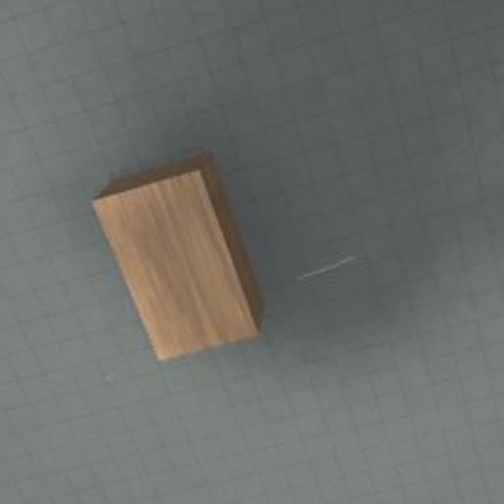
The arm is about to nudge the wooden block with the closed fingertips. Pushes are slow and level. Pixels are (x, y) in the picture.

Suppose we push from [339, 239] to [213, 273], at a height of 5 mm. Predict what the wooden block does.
It slides, and turns clockwise by about 25° (seen from above).
